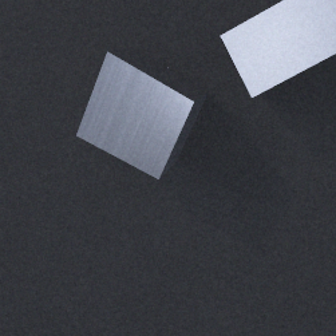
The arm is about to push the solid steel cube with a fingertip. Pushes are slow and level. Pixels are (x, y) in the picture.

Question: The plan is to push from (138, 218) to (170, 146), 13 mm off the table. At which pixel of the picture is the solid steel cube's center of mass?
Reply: (146, 112)

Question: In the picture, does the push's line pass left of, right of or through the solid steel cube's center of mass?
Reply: Right of it

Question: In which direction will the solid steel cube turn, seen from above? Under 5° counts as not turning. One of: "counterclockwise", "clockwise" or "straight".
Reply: counterclockwise
